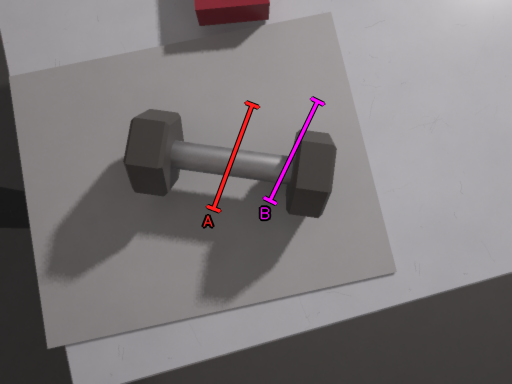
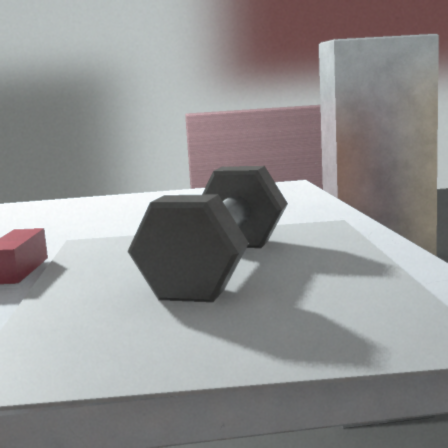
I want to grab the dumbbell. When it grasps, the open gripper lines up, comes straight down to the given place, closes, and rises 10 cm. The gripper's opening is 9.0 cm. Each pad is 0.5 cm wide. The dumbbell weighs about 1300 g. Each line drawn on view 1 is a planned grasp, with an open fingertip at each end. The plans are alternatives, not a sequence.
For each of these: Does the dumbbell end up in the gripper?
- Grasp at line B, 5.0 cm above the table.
No
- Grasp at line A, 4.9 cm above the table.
No
